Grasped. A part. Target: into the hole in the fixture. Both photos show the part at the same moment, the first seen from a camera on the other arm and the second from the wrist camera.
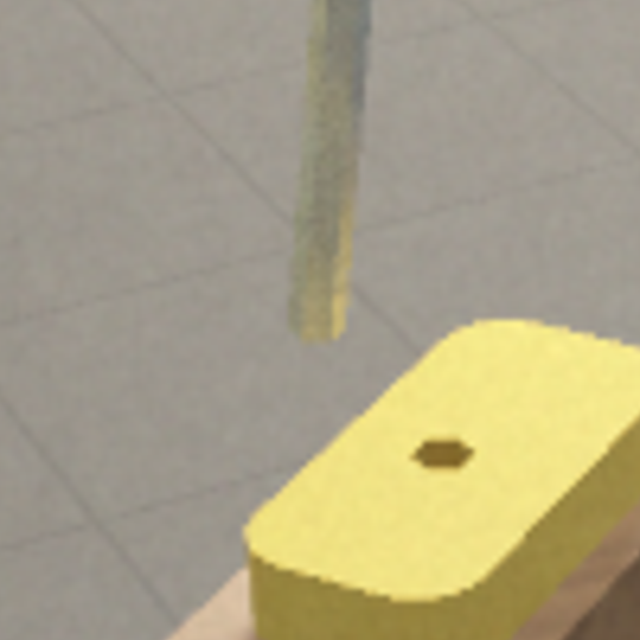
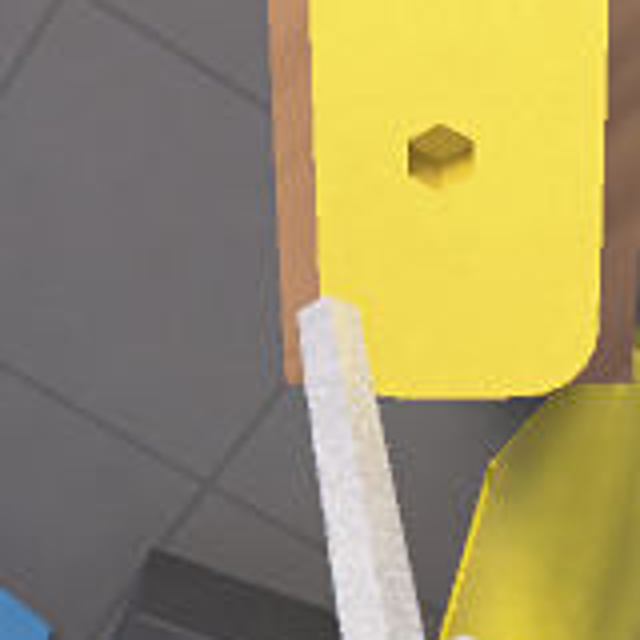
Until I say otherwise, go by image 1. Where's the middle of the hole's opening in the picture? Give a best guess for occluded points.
(442, 454)
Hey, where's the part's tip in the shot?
(316, 330)
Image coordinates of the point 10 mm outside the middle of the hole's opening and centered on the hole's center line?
(438, 347)
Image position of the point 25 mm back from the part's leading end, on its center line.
(337, 58)
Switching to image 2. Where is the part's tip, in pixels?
(328, 322)
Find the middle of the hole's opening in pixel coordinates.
(440, 157)
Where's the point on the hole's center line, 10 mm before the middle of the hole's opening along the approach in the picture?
(440, 219)
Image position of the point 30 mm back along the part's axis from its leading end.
(374, 593)
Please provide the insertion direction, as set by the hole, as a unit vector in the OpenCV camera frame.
[0.00, -0.41, 0.91]
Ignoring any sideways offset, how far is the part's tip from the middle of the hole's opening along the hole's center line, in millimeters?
13 mm
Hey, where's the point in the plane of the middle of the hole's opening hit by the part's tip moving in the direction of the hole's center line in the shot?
(338, 236)
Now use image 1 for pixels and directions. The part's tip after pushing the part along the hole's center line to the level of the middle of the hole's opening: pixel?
(324, 469)
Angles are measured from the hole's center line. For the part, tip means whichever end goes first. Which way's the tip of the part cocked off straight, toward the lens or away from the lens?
Away
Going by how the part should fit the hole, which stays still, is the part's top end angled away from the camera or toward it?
The top end is angled 4 degrees toward the camera.
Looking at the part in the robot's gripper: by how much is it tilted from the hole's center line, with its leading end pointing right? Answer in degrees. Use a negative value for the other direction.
-6
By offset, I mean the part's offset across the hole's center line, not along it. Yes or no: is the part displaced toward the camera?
Yes
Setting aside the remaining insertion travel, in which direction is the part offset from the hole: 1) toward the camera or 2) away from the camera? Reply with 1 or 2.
1
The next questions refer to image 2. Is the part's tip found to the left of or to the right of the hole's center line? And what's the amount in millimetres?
Left, 7 mm
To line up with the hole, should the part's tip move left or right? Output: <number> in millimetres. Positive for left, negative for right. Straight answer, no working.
-7
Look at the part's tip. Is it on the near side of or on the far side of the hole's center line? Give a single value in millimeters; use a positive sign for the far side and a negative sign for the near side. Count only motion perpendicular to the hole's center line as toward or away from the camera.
+7
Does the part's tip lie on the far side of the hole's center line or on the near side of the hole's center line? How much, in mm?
Far side, 7 mm
